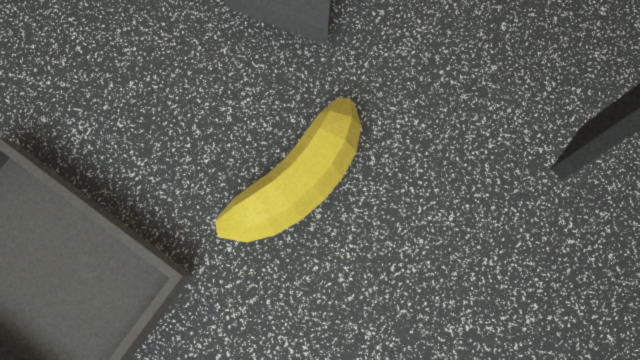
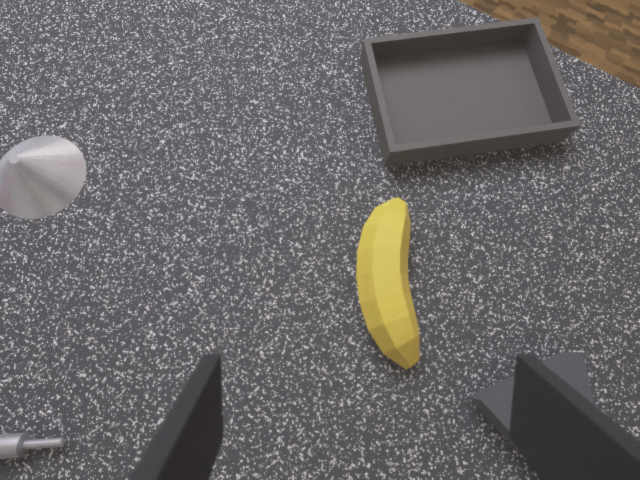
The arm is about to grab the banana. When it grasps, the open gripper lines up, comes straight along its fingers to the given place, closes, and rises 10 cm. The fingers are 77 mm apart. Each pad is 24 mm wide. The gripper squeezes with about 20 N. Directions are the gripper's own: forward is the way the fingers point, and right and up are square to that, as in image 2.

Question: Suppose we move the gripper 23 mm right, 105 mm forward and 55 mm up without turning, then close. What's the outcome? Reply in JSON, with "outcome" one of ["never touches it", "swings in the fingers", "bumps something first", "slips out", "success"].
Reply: {"outcome": "never touches it"}
